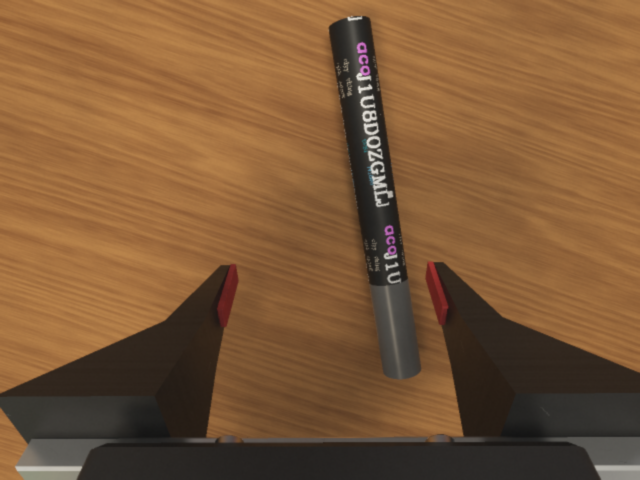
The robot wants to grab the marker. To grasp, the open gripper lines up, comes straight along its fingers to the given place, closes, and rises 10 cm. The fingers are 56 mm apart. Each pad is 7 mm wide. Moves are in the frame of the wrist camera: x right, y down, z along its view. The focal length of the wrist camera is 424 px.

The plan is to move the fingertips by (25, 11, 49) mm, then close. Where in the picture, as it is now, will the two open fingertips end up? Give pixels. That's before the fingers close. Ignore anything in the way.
(321, 290) and (457, 288)

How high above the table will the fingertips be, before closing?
8 mm

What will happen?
It's held firmly, and lifts cleanly.
